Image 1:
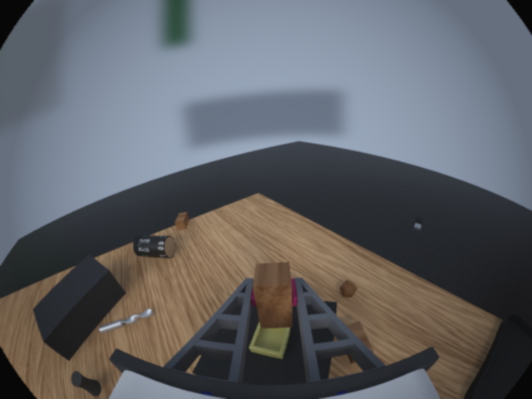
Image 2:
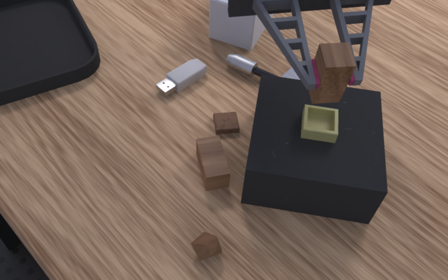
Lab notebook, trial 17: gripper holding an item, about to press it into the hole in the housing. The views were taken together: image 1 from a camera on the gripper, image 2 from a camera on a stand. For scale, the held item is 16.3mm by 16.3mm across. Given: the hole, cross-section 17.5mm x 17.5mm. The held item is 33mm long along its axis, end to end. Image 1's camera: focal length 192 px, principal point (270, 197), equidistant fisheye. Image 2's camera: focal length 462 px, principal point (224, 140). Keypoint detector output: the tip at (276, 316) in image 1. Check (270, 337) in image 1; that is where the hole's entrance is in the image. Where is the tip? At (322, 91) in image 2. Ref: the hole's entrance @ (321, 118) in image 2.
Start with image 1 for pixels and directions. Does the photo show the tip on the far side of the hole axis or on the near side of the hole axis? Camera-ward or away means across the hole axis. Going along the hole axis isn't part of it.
Far side
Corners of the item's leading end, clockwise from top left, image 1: (262, 306), (290, 305), (292, 327), (260, 328)
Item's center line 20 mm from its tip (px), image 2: (331, 70)

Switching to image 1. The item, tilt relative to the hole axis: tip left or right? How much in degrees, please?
Left, 2°

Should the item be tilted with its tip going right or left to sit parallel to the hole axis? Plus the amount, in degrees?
Right, 2°

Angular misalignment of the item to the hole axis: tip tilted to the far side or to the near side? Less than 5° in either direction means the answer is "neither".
Near side
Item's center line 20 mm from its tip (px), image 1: (274, 293)
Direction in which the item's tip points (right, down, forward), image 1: [0.07, 0.95, 0.30]
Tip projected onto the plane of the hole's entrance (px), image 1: (278, 334)
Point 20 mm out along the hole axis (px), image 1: (267, 325)
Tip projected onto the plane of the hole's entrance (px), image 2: (313, 121)
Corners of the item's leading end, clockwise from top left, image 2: (306, 81), (332, 79), (339, 102), (311, 103)

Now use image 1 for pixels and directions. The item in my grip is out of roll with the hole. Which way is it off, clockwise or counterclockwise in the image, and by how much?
Counterclockwise, by 16°.
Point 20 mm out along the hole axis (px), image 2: (328, 97)

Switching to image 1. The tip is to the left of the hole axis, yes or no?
No

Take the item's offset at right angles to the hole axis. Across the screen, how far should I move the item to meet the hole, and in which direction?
5.9 mm to the left

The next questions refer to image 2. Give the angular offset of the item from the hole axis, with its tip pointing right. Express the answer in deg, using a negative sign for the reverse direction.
-4

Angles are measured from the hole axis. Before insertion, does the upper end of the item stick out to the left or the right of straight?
right
